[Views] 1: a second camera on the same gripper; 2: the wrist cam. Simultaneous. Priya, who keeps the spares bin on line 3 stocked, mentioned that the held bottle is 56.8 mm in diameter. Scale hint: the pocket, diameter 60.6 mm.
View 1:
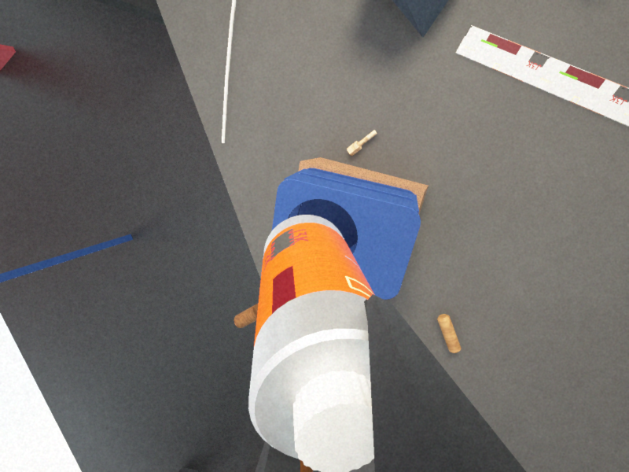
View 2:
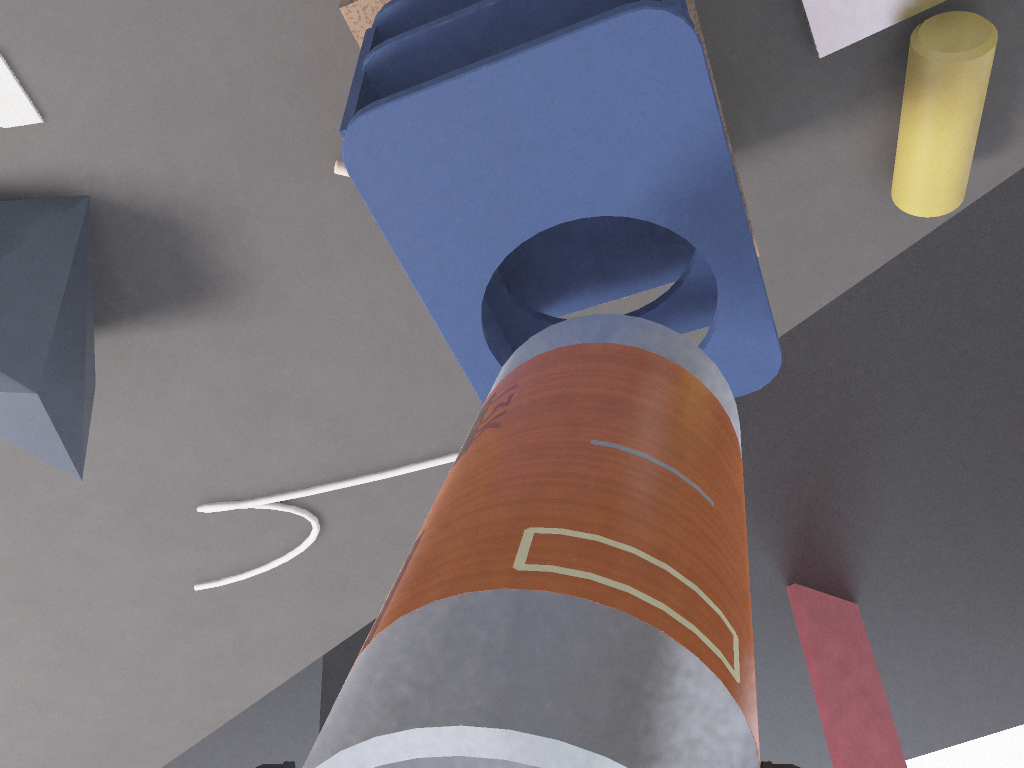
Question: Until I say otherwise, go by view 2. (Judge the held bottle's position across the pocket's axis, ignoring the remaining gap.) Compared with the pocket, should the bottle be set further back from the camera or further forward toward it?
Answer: Further forward
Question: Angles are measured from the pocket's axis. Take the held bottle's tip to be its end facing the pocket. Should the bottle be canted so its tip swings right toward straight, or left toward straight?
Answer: Left
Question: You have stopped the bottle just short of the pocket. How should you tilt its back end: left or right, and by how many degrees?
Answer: Right, 8°
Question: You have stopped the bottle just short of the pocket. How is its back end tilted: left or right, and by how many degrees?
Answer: Left, 8°
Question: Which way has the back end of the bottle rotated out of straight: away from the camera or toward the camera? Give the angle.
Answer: Toward the camera, 20°
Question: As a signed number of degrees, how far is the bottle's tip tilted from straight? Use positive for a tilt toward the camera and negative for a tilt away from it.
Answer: -20°
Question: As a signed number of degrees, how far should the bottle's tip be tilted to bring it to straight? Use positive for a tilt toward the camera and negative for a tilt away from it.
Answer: +20°
